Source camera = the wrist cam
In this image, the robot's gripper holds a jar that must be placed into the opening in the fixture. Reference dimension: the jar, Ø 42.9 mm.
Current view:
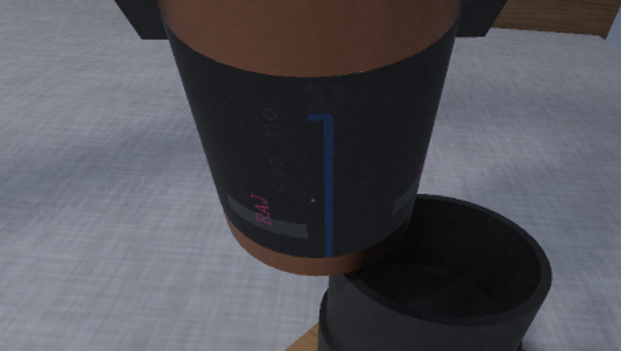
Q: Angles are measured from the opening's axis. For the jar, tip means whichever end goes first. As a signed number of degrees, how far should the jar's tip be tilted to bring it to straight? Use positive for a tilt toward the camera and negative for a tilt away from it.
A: +17.1°

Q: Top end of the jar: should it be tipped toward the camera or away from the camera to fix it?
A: away

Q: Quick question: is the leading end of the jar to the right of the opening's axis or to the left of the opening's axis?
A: Left

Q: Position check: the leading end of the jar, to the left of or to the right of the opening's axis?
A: Left
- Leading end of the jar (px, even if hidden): (318, 204)
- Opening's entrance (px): (439, 248)
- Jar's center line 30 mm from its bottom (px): (314, 78)
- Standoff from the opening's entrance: 8.2 mm
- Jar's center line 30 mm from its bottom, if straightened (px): (324, 55)
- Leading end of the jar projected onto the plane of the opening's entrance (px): (317, 234)
